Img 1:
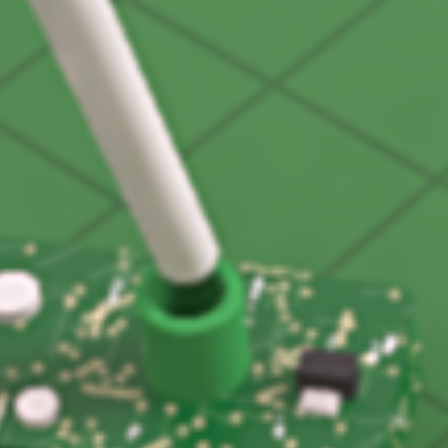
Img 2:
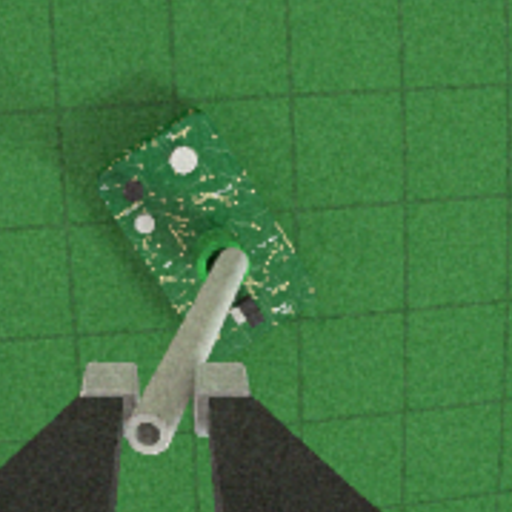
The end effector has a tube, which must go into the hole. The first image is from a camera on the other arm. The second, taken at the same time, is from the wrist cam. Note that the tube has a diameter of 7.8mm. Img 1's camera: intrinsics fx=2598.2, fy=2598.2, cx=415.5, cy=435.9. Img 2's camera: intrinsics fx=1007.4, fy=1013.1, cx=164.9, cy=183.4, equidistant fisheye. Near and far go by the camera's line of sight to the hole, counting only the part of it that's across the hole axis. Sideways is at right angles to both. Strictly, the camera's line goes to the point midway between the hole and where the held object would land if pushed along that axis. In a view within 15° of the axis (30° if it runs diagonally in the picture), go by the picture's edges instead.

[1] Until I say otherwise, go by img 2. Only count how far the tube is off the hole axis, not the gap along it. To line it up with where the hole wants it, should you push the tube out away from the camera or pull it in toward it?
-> Push out
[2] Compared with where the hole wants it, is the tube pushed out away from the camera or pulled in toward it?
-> Pulled in
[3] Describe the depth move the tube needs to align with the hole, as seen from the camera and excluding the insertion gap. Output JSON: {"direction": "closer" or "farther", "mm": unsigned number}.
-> {"direction": "farther", "mm": 0.9}
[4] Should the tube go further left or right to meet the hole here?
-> left
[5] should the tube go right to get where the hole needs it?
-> no
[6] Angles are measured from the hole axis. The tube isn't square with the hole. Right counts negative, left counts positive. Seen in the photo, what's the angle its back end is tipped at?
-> 13.7°
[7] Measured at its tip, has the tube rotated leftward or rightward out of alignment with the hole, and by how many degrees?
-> Rightward, 13.7°
